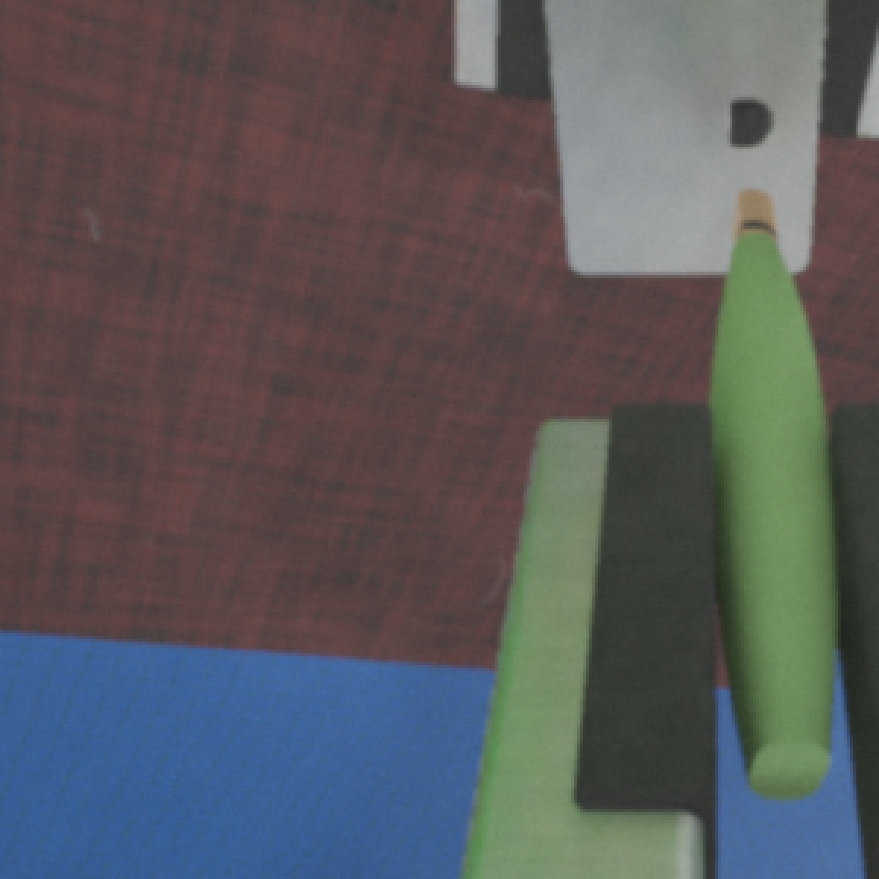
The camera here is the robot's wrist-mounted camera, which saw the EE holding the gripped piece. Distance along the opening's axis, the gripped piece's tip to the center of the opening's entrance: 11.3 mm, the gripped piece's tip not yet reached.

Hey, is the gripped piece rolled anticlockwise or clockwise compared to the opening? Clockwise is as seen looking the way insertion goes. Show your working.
Across its leading end, its midline runs from x=730, y=207 to x=769, y=211
Matched to the opening, that would run from x=730, y=209 to x=769, y=209
So it's rolled about 9° clockwise
=> Clockwise
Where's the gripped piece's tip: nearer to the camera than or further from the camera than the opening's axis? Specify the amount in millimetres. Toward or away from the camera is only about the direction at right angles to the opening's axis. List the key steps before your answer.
Leading end at x=749, y=209, opening at x=745, y=124
Gap along the axis ≈ 11.3 mm
Pushed straight in, it lands at x=746, y=160
Its miss has a component of 35.4 px further from the camera
Scale that way ≈ 8.03 px/mm
Offset = 35.4 / 8.03 = 4.4 mm
=> 4.4 mm further
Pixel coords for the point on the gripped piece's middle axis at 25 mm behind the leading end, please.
x=759, y=350
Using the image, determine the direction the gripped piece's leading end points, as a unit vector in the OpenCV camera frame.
[0.01, -0.64, 0.77]
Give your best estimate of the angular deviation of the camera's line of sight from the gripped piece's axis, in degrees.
30
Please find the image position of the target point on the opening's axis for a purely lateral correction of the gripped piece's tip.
x=749, y=172
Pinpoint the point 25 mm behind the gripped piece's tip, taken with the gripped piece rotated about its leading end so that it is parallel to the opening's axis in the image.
x=759, y=350
